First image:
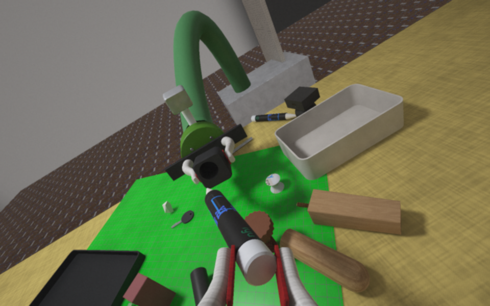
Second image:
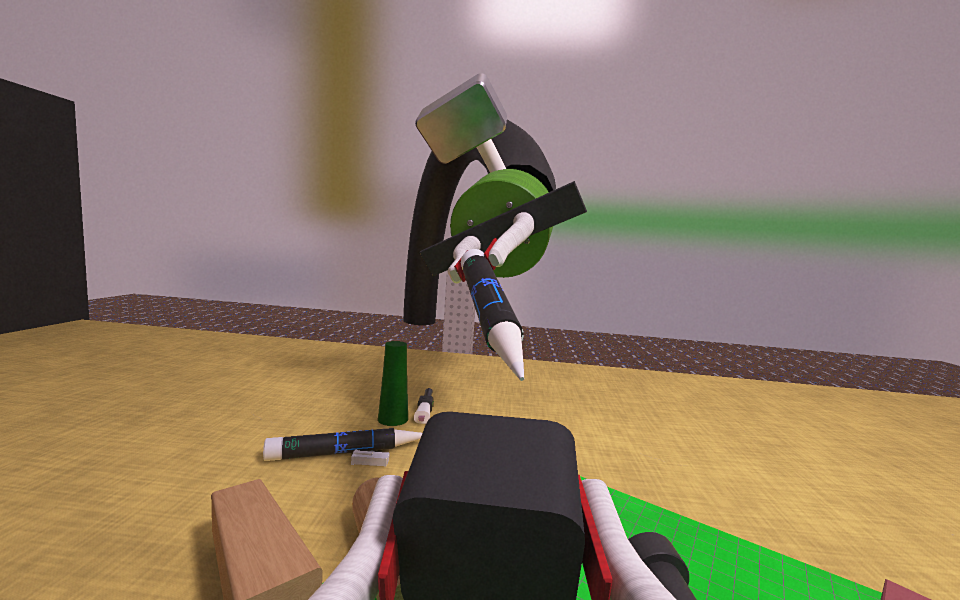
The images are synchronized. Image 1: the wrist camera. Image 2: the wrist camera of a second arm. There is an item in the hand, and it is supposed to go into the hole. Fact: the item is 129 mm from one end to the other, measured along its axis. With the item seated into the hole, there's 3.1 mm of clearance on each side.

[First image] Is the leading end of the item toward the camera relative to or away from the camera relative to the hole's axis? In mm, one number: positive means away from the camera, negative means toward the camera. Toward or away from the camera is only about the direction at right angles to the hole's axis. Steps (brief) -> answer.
The first image: leading end at (207, 188), hole at (209, 170)
The second image: leading end at (522, 378), hole at (509, 460)
Let g be the gap along the axis, d the offset away from the first image's camera, and s the offset to the right in the first image
s ≈ 0.4 mm
In the first image it looks 18.4 mm out along the axis: 0.36 g + 0.93 d = 18.4
In the second image it looks 27.9 mm out along the axis: 0.71 g - 0.56 d - 0.44 s = 27.9
Solving: g = 42.2 mm, d = 3.4 mm
Answer: 3.4

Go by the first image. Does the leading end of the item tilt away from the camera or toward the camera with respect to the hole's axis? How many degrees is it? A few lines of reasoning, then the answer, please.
Leading end at (207, 188)
50 mm back along its center line: (219, 206)
If it were straight, that would be at (204, 216)
The difference has a component of 9.7 px toward the camera
At about 1.12 px/mm, that's 9.7 / 1.12 = 8.7 mm
Its back end leans asin(8.7 / 50) = 10° that way, so its leading end points away from the camera
Answer: 10° away

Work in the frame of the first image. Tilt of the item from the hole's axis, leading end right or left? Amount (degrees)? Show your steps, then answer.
Leading end at (207, 188)
50 mm back along its center line: (219, 206)
If it were straight, that would be at (204, 216)
The difference has a component of 13.8 px right
At about 1.27 px/mm, that's 13.8 / 1.27 = 10.9 mm
Its back end leans asin(10.9 / 50) = 13° that way, so its leading end points left
Answer: 13° left

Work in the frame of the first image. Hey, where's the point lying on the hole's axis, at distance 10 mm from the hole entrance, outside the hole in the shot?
(208, 173)

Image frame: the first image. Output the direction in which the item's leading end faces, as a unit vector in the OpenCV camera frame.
[-0.35, -0.13, 0.93]

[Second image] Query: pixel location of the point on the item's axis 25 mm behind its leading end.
(507, 343)

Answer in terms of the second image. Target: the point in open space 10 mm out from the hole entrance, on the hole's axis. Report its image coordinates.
(512, 434)

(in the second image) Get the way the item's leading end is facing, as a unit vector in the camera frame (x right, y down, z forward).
[0.15, 0.41, -0.90]

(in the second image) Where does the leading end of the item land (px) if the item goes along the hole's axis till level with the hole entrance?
(515, 468)

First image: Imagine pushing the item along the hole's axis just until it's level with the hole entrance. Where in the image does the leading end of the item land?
(209, 173)

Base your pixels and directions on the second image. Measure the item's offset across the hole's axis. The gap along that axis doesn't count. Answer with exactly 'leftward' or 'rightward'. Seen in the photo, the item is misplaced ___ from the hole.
rightward

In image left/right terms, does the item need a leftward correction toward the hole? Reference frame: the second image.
Yes
